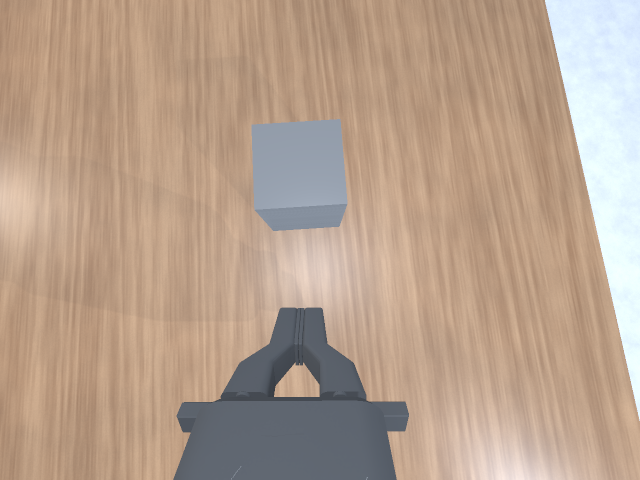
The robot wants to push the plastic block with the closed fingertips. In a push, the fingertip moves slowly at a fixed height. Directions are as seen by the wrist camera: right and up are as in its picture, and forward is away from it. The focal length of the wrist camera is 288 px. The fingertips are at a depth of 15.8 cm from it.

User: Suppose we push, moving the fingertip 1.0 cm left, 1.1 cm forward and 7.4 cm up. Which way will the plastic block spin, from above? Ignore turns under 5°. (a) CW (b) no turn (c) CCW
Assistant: a

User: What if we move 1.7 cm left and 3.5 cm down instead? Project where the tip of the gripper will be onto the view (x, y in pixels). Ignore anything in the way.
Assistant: (269, 382)

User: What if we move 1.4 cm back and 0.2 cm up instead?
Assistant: (299, 321)
